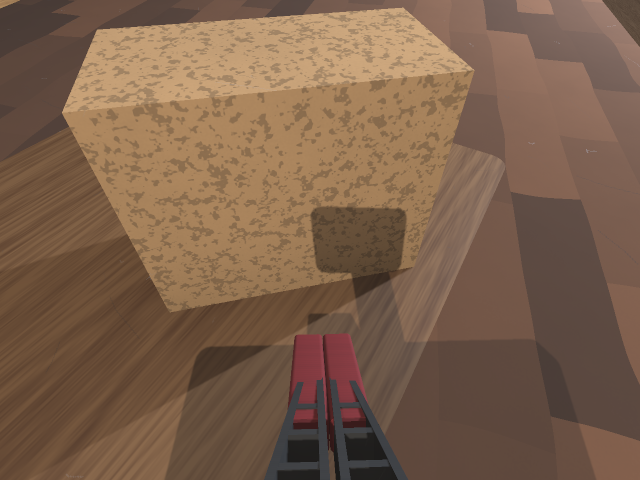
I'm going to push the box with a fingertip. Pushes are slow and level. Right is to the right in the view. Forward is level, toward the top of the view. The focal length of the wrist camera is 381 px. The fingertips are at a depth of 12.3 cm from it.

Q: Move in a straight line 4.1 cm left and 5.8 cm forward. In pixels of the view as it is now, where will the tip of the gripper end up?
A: [225, 218]

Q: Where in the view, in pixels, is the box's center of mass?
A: [280, 167]

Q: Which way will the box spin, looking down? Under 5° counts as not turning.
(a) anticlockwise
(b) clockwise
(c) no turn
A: b

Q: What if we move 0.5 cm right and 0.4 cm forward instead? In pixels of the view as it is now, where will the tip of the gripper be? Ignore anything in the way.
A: [338, 332]

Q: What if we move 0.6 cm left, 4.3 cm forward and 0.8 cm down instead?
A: [306, 258]

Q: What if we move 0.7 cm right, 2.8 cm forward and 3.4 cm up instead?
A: [345, 208]

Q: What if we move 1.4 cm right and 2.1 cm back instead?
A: [371, 412]

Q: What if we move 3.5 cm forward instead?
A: [322, 260]
